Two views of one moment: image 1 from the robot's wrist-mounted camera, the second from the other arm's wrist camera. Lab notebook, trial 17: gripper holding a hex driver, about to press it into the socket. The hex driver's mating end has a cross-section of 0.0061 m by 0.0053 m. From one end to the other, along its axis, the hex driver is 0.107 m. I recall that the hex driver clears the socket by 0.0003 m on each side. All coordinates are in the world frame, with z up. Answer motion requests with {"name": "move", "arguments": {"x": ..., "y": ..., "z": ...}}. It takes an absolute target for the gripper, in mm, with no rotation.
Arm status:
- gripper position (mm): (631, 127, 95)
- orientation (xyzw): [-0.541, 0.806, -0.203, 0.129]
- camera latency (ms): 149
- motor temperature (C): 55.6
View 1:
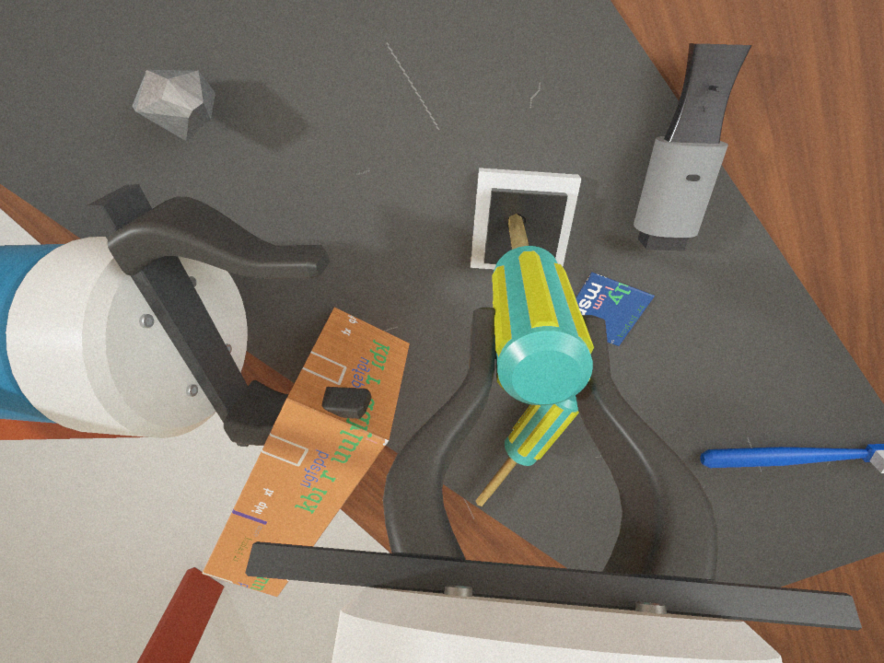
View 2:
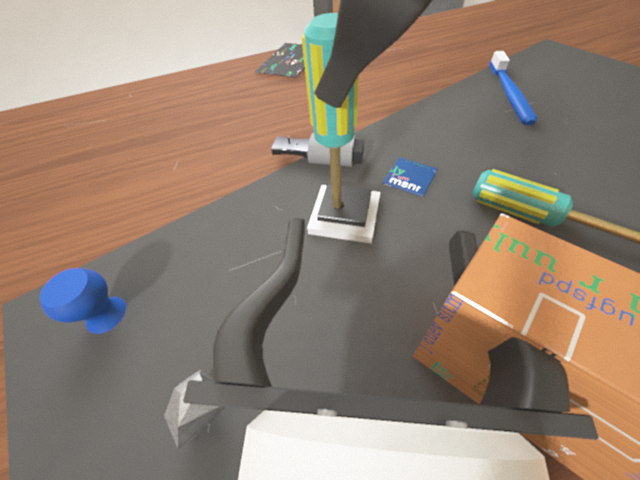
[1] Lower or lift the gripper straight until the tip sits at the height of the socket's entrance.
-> {"name": "move", "arguments": {"x": 631, "y": 127, "z": 95}}
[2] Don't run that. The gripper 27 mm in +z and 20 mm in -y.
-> {"name": "move", "arguments": {"x": 631, "y": 107, "z": 122}}
